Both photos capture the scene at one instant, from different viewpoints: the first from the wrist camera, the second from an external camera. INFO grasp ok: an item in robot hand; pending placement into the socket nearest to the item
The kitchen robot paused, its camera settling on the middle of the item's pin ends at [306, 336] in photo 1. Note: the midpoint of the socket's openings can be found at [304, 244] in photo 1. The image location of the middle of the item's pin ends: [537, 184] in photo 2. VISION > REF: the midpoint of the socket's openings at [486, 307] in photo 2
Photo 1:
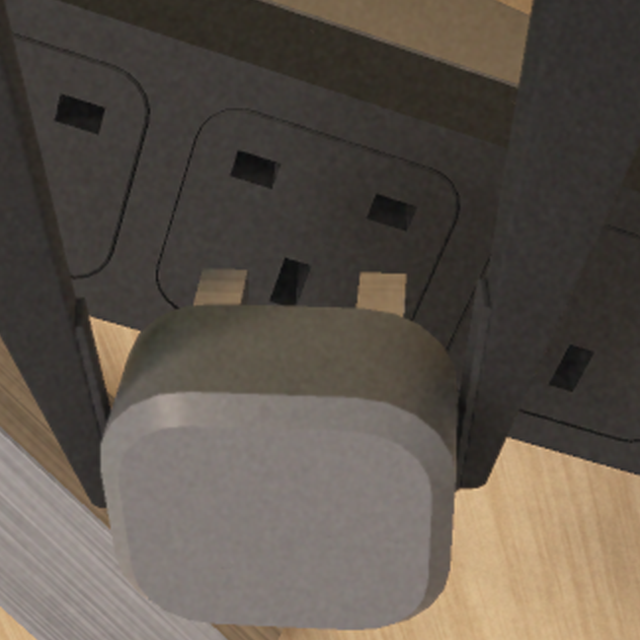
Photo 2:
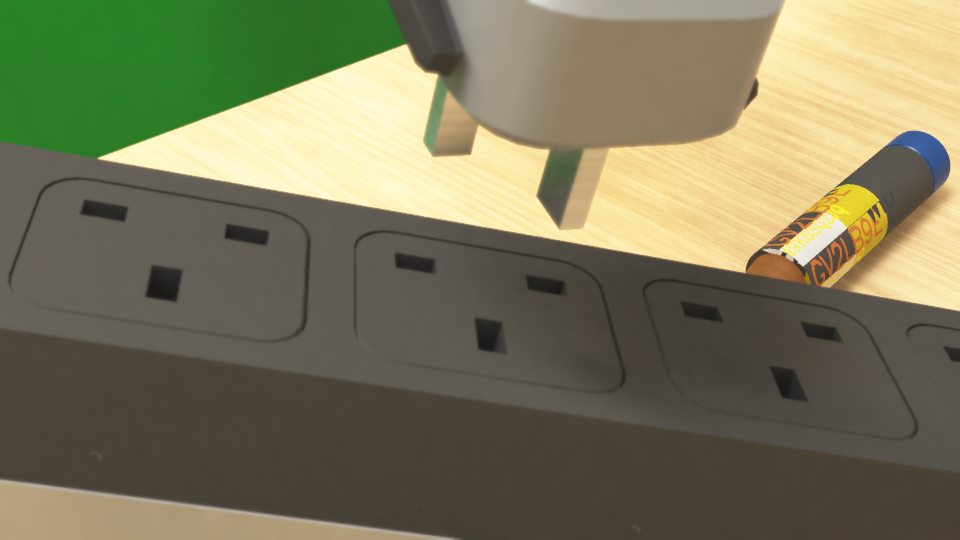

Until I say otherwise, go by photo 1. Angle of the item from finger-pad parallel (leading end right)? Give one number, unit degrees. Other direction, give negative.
8
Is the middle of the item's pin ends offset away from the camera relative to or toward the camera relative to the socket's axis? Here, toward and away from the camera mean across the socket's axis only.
away
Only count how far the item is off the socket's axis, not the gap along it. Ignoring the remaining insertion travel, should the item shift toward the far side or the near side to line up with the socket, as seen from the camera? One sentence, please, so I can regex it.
It should shift toward the near side.
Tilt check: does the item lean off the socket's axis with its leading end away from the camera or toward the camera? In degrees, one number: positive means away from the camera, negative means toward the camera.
-4
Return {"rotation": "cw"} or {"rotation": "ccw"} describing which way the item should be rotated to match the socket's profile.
{"rotation": "cw"}
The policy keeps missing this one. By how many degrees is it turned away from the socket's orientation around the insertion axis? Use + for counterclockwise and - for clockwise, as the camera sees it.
20°
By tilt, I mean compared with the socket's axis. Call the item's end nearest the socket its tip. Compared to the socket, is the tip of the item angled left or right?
Right.
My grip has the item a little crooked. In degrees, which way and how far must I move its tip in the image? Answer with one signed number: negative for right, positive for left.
3°
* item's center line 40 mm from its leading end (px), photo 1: [277, 526]
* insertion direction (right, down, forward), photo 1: [0.03, -0.63, 0.78]
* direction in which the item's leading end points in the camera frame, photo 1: [0.09, -0.68, 0.73]
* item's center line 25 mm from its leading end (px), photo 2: [581, 35]
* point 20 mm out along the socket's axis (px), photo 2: [519, 199]
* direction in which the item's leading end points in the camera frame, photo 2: [-0.21, 0.78, 0.59]
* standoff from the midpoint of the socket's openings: 0.024 m
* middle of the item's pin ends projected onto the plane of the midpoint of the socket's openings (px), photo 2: [496, 315]
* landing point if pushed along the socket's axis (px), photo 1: [310, 256]
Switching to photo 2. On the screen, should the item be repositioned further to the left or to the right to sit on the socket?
It should be repositioned further to the left.
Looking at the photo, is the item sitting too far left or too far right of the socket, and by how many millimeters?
Too far right, 2 mm
